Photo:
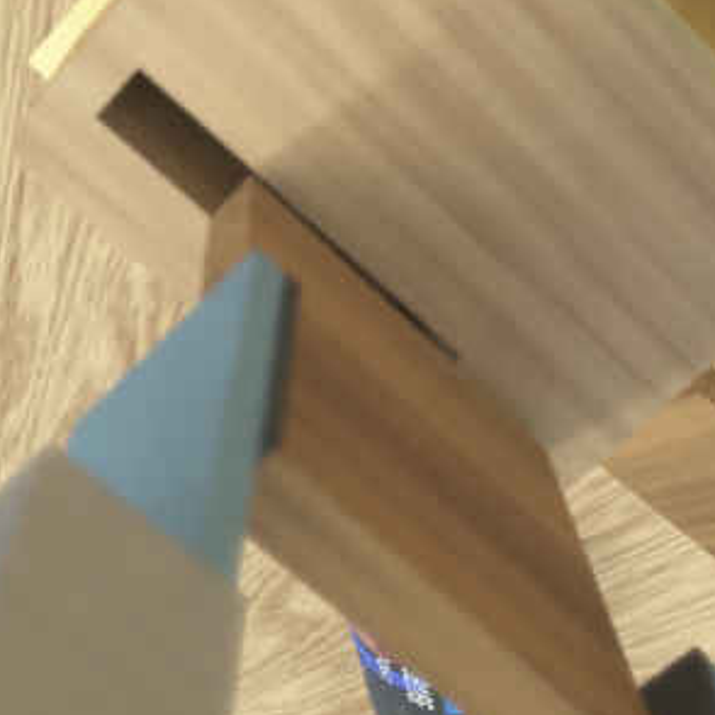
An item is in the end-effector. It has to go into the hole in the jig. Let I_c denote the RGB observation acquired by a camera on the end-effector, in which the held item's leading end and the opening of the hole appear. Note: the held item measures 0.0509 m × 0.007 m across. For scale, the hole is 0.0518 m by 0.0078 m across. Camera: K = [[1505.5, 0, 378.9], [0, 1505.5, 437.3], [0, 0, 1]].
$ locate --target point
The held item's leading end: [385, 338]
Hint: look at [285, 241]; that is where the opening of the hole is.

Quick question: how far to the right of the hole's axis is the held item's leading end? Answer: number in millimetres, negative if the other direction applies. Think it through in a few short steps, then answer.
Leading end at [385, 338], hole at [285, 241]
Gap along the axis ≈ 2.6 mm
Pushed straight in, it lands at [384, 330]
Its miss has a component of 97.5 px to the right
Scale that way ≈ 8.29 px/mm
Offset = 97.5 / 8.29 = 11.8 mm
Final answer: 11.8
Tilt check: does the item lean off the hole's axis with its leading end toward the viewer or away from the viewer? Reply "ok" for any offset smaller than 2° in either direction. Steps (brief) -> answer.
If it were straight, the item would be seen about 23° from end-on
It's seen about 22° from end-on
Its rear end leans 23 - 22 = 1° toward the viewer, so its leading end points away from the viewer
Final answer: ok
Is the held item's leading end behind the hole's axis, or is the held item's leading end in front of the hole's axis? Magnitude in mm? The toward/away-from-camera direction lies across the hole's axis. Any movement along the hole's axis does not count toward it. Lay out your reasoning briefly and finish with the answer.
Leading end at [385, 338], hole at [285, 241]
Gap along the axis ≈ 2.6 mm
Pushed straight in, it lands at [384, 330]
Its miss has a component of 90.2 px away from the viewer
Scale that way ≈ 7.77 px/mm
Offset = 90.2 / 7.77 = 11.6 mm
Final answer: Behind, 11.6 mm
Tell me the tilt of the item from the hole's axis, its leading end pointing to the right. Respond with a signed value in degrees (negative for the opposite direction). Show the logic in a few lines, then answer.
Leading end at [385, 338]
50 mm back along its center line: [423, 540]
If it were straight, that would be at [404, 554]
The difference has a component of 19.7 px to the right
At about 10.96 px/mm, that's 19.7 / 10.96 = 1.8 mm
Its rear end leans asin(1.8 / 50) = 2° that way, so its leading end points to the left
Final answer: -2
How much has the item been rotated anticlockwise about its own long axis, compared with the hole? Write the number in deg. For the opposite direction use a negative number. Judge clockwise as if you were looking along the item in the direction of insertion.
-1
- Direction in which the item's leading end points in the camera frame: [-0.07, -0.43, 0.90]
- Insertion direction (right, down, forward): [-0.03, -0.45, 0.89]
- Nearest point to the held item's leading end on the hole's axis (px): [285, 248]
